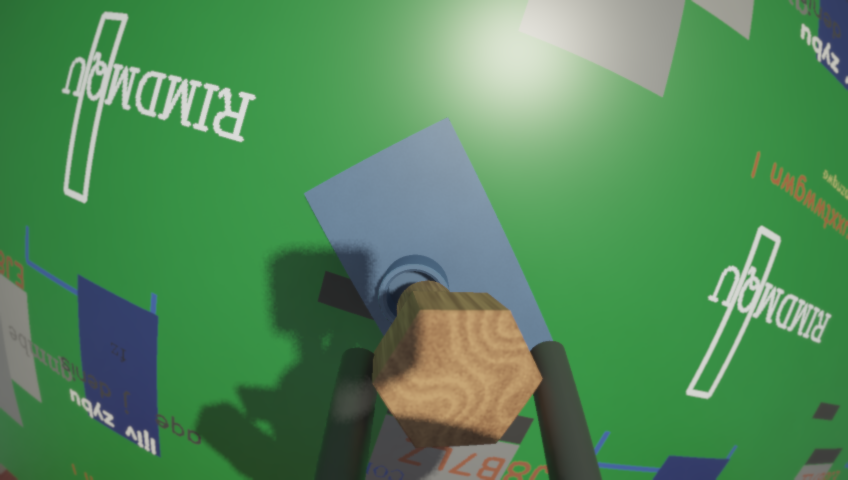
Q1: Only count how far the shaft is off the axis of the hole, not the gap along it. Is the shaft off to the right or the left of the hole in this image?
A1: The right
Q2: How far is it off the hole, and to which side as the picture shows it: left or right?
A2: 4.8 mm to the right
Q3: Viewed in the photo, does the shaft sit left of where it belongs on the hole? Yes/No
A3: No
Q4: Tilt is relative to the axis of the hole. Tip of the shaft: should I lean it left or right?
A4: Right.
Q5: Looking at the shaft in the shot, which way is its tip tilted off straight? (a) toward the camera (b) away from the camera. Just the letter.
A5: b
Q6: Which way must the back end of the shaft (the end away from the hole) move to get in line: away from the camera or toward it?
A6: Away from the camera
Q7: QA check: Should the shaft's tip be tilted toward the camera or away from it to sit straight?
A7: The tip should be tilted 7.7° toward the camera.
